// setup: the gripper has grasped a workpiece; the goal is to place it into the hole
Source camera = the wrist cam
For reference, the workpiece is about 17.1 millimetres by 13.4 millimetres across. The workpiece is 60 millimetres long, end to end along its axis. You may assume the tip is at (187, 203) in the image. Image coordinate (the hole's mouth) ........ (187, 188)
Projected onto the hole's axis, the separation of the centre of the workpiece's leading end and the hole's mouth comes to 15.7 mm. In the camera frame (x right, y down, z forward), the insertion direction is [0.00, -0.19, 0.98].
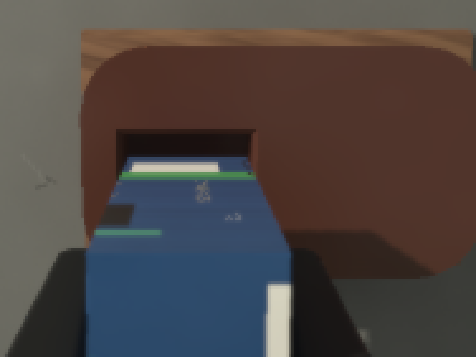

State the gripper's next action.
It's lined up and straight, so slide it straight in.
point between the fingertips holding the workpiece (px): (188, 260)
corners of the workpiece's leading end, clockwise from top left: (128, 157), (246, 157), (245, 248), (129, 248)
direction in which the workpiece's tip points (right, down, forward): [0.00, -0.19, 0.98]
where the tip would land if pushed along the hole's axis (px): (187, 186)
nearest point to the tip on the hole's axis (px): (187, 205)
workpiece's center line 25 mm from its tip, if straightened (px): (187, 239)
